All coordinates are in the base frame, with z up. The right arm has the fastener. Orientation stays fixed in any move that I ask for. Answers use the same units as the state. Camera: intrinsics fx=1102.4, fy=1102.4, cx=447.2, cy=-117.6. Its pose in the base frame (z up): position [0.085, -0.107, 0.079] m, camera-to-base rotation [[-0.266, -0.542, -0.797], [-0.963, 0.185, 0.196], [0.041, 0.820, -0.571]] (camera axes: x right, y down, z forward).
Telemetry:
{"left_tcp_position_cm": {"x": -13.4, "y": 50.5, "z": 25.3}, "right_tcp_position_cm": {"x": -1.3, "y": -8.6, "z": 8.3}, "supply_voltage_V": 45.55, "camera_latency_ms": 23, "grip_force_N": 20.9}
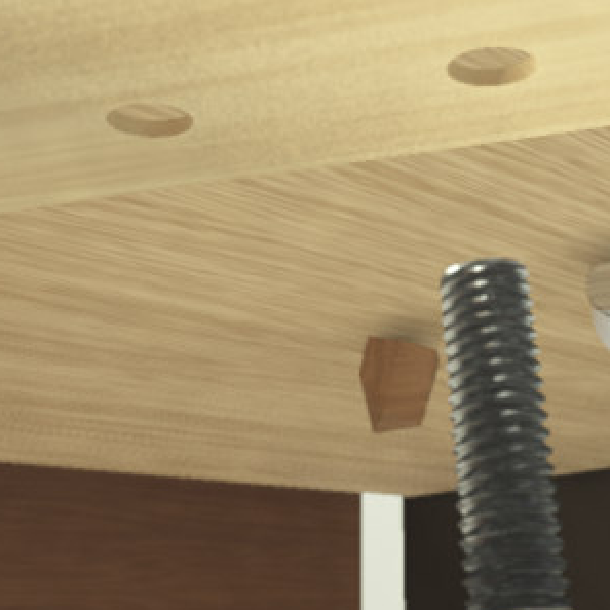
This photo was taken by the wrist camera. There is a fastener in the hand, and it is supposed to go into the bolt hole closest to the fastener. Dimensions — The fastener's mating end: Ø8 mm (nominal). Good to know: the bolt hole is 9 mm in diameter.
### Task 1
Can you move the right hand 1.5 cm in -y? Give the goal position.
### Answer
{"x": -1.3, "y": -10.1, "z": 8.3}
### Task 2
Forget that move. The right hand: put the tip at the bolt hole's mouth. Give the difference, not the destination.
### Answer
{"x": -0.2, "y": -0.2, "z": -2.0}
